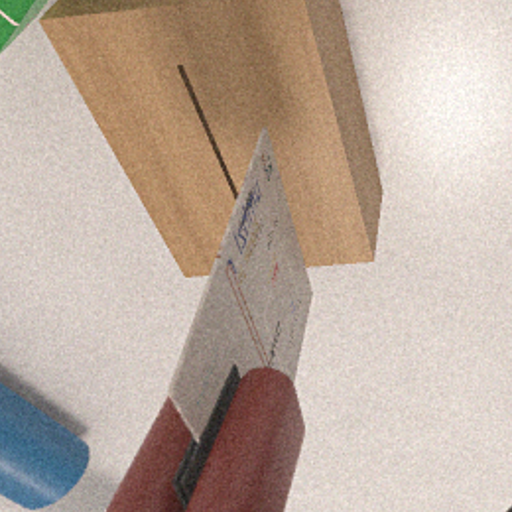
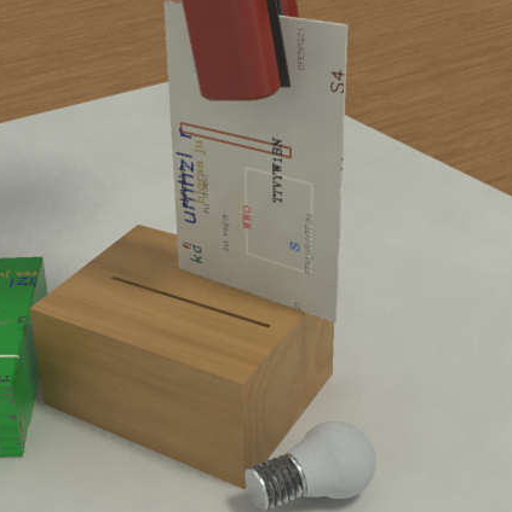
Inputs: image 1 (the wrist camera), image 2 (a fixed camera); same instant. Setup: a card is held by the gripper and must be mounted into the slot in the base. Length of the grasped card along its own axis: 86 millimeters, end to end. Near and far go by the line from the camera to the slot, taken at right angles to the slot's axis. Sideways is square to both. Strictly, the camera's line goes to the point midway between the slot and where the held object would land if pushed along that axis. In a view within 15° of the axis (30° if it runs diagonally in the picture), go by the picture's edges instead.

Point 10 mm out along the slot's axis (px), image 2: [185, 272]
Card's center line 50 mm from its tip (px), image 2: [251, 140]
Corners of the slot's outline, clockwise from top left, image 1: [178, 69], [184, 68], [263, 253], [258, 253]
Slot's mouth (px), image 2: [186, 300]
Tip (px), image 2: [253, 293]
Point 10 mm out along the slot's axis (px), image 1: [217, 194]
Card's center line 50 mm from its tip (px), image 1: [256, 348]
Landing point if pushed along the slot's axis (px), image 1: [291, 218]
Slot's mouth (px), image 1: [226, 172]
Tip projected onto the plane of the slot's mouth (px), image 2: [253, 294]
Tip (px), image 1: [290, 219]
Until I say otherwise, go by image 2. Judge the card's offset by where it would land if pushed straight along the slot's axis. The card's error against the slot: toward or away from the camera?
Away
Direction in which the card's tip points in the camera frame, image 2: [0.09, 0.88, 0.46]
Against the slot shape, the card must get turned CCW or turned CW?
CCW
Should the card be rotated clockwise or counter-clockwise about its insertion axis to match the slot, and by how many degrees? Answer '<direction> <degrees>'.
counter-clockwise 4
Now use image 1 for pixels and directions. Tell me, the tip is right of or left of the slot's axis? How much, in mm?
Right, 19 mm
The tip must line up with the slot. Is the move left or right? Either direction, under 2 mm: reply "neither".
Left
